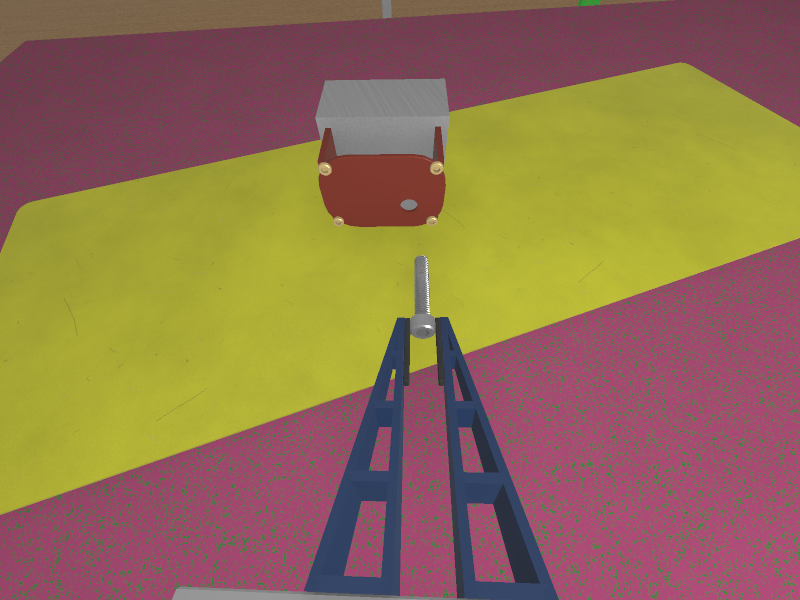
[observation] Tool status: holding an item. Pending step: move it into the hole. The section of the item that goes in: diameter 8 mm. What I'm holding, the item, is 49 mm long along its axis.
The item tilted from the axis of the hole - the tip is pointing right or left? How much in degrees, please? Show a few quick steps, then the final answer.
Tip at (421, 259)
30 mm back along its center line: (422, 301)
If it were straight, that would be at (422, 305)
The difference has a component of 0.5 px left
At about 1.92 px/mm, that's 0.5 / 1.92 = 0.3 mm
Its rear end leans asin(0.3 / 30) = 1° that way, so its tip points right
Final answer: Right, 1 degree
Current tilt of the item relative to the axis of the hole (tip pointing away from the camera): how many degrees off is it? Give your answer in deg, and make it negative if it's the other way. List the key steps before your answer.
If it were straight, the item would be seen about 52° from end-on
It's seen about 46° from end-on
Its rear end leans 52 - 46 = 6° towards the camera, so its tip points away from the camera
Final answer: +6
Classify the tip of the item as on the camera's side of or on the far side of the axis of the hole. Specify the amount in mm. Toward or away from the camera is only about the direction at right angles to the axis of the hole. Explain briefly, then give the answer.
Tip at (421, 259), hole at (409, 206)
Gap along the axis ≈ 16.1 mm
Pushed straight in, it lands at (420, 238)
Its miss has a component of 32.5 px away from the camera
Scale that way ≈ 1.25 px/mm
Offset = 32.5 / 1.25 = 26.0 mm
Final answer: Far side, 26.0 mm
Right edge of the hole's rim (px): (417, 205)
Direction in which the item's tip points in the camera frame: [0.03, -0.79, 0.62]
